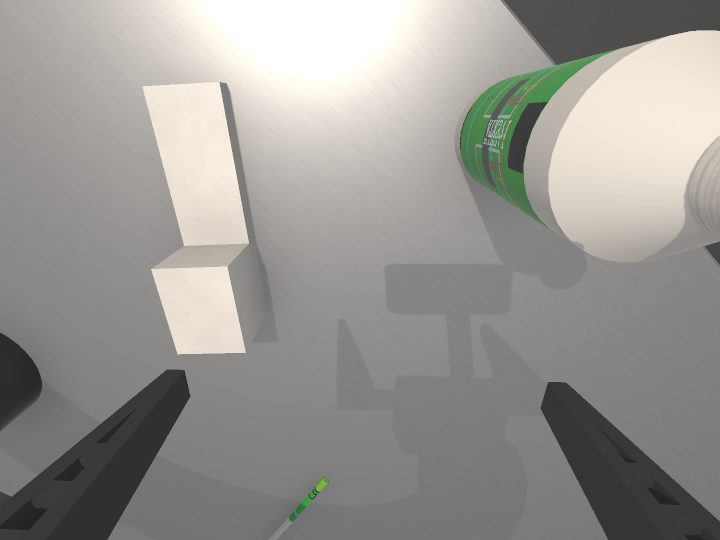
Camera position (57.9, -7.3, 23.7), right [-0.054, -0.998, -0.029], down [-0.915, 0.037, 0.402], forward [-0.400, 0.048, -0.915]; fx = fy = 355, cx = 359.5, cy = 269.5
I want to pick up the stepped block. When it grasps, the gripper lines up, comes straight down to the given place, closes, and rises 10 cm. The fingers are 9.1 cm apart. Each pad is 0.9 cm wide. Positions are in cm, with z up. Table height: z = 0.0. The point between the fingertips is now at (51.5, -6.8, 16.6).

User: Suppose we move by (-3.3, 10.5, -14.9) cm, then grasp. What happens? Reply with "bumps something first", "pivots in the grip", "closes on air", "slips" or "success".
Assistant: success
